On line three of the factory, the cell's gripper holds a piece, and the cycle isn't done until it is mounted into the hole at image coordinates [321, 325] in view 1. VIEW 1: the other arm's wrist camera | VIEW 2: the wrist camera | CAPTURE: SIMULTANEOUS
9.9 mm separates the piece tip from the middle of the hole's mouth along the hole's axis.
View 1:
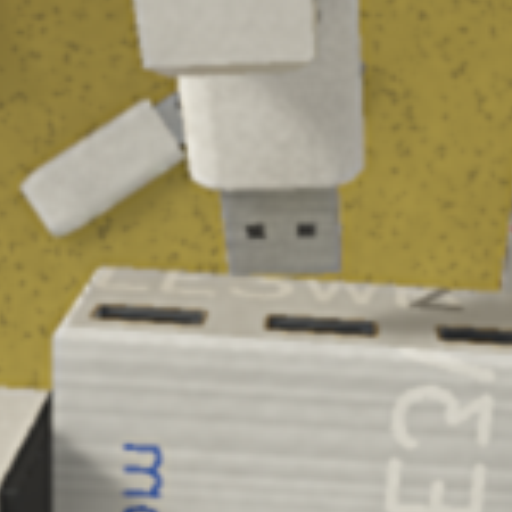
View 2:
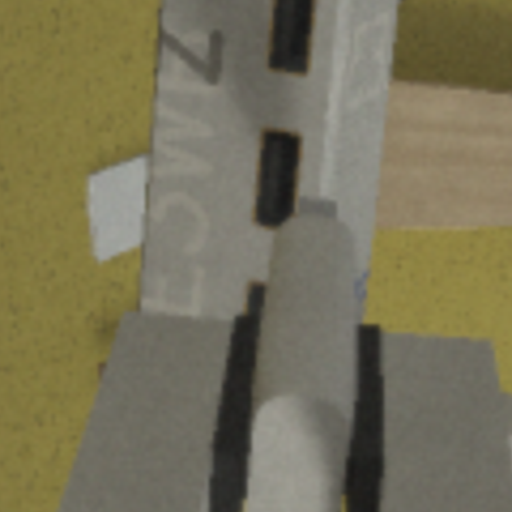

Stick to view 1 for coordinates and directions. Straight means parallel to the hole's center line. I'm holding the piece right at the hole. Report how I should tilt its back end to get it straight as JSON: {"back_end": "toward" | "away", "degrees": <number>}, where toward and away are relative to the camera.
{"back_end": "away", "degrees": 17}
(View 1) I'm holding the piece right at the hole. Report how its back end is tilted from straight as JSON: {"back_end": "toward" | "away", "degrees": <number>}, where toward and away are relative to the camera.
{"back_end": "toward", "degrees": 17}
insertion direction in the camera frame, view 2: [0.32, -0.19, 0.93]
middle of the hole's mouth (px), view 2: (277,180)
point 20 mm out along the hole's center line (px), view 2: (218,218)
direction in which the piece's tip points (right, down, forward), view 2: [0.04, -0.33, 0.94]
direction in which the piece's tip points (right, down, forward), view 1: [0.05, 0.84, 0.54]
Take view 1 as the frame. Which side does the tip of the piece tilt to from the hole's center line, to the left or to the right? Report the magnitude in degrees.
right, 6°
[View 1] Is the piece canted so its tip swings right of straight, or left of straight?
Right
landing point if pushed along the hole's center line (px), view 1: (281,349)
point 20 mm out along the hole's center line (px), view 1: (332,158)
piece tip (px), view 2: (313,244)
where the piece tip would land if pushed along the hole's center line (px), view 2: (338,224)
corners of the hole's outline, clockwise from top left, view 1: (269,315), (374,322), (374,336), (266,329)
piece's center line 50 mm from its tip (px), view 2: (296,472)
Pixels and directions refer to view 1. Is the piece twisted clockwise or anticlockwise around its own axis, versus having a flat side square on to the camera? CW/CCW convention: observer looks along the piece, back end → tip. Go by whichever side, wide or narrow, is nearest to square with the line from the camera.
clockwise
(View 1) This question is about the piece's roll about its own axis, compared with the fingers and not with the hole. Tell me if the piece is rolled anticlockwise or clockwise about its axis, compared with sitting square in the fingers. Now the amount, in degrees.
clockwise, 1°
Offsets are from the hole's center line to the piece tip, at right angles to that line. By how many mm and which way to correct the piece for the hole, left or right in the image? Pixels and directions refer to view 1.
4.4 mm right
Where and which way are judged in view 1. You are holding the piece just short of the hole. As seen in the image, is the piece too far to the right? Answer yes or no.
No
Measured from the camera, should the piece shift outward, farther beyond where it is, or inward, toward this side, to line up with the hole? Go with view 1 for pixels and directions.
Outward
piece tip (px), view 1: (286,264)
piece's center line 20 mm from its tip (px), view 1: (272,97)
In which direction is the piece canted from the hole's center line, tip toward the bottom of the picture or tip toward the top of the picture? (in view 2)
up
